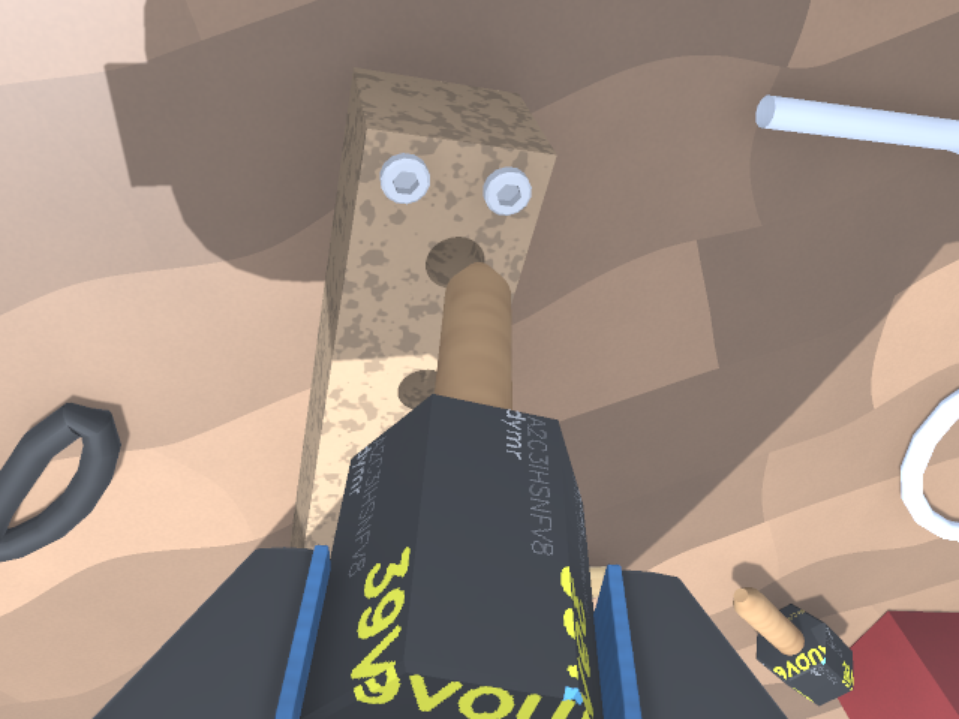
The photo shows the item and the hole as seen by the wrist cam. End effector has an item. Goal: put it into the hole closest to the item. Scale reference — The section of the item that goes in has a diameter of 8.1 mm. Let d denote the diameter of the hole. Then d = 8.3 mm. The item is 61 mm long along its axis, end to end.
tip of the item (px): [479, 274]
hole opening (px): [455, 263]
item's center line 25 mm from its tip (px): [472, 405]
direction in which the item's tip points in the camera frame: [0.04, -0.63, 0.78]
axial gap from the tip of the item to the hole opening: 9.2 mm
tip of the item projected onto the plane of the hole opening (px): [465, 237]
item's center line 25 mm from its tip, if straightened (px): [526, 407]
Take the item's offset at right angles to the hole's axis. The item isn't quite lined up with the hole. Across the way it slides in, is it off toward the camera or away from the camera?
toward
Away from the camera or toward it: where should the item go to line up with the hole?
Away from it
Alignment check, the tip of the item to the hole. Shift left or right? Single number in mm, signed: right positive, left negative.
-2.5
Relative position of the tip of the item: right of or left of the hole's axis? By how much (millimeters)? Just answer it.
2.5 mm right
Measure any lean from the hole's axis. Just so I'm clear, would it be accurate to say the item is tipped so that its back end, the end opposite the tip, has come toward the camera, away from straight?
Yes
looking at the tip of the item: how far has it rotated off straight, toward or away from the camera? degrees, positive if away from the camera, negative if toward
+5°
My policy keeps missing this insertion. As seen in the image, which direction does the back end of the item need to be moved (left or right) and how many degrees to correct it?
Right, 12 degrees
